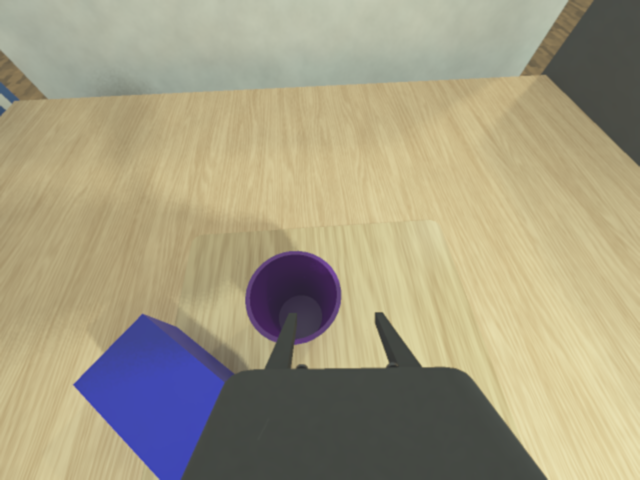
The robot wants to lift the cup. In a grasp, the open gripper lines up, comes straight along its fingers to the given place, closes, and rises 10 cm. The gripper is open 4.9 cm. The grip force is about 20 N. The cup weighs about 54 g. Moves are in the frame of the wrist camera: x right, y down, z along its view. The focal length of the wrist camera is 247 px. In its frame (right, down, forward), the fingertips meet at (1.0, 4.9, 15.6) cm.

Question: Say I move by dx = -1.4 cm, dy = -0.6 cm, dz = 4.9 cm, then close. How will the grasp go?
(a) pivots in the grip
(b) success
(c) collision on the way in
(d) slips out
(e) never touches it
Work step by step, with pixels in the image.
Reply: Open fingertips: (286, 291) and (345, 291)
Their height above the table: 6.4 cm
Way in: clear.
The fingers overlap it by 2.5 cm from their tips.
Width at the pads: 1.1 cm
Once gripped, the pads press on it about 10° from head-on.
Weight: about 54 g
Center of mass: (297, 307)
The pads can hold that.
Answer: b

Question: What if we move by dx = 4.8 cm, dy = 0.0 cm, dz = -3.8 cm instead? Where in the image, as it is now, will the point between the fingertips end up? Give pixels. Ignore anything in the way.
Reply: (441, 342)

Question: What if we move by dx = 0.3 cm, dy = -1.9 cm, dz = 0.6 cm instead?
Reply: (340, 284)

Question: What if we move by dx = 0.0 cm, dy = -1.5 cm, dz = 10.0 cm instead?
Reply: (329, 272)

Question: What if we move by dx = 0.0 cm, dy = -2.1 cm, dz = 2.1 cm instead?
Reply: (333, 278)
